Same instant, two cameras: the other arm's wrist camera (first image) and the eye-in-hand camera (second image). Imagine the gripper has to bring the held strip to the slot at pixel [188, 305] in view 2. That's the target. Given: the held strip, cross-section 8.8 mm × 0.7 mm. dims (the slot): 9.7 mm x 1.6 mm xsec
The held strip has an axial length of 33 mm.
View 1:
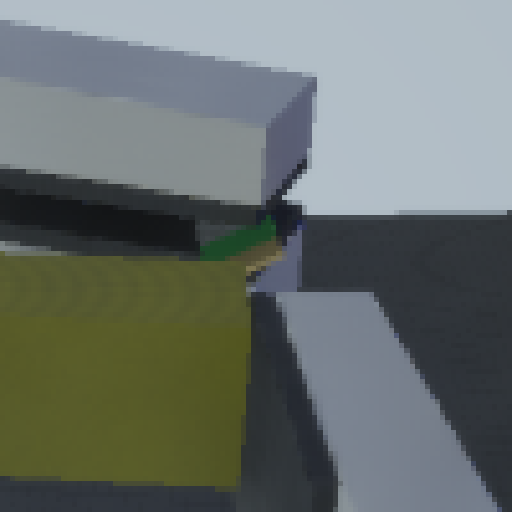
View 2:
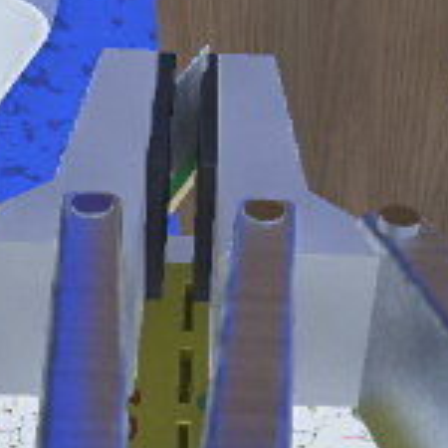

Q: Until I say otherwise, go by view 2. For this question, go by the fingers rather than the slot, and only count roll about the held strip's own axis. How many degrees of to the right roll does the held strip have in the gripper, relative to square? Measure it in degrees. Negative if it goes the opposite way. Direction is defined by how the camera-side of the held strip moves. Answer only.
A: -28
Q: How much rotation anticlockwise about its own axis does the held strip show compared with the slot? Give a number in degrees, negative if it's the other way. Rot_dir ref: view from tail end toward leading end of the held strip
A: -28
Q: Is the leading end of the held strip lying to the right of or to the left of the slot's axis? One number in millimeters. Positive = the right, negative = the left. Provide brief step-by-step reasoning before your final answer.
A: Leading end at (178, 200), slot at (188, 305)
Gap along the axis ≈ 14.5 mm
Pushed straight in, it lands at (176, 252)
Its miss has a component of 15.0 px to the left
Scale that way ≈ 5.75 px/mm
Offset = 15.0 / 5.75 = 2.6 mm
Answer: -2.6
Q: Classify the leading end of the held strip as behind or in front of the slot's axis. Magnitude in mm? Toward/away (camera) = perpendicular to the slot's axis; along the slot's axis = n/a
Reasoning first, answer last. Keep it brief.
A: View 2: leading end at (178, 200), slot at (188, 305)
View 1: leading end at (244, 272), slot at (139, 300)
Let g be the gap along the axis, d the offset away from view 2's camera, and s the offset to the right in view 2
s ≈ -2.6 mm
In view 2 it looks 17.2 mm out along the axis: 0.56 g + 0.83 d + 0.01 s = 17.2
In view 1 it looks 11.0 mm across the axis (right is positive): 1.0 d + 0.02 s = 11.0
Solving: g = 14.4 mm, d = 11.1 mm
Answer: behind, 11.1 mm
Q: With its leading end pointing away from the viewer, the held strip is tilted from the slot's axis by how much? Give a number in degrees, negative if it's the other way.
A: 3
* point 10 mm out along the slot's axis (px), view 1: (140, 261)
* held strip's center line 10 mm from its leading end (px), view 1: (235, 233)
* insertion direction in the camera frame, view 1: [-0.07, 0.44, -0.90]
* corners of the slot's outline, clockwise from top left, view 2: (185, 281), (194, 281), (192, 329), (182, 329)
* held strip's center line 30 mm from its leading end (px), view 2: (191, 78)
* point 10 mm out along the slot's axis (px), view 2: (190, 270)
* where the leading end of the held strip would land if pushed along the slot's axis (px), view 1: (250, 329)
